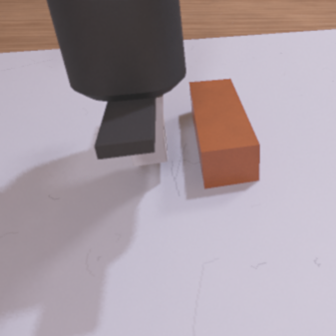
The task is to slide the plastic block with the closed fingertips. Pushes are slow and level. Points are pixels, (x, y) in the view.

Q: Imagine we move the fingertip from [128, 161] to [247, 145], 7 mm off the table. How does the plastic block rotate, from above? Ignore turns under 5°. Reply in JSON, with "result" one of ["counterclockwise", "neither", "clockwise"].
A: {"result": "counterclockwise"}

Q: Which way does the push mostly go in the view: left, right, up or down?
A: right
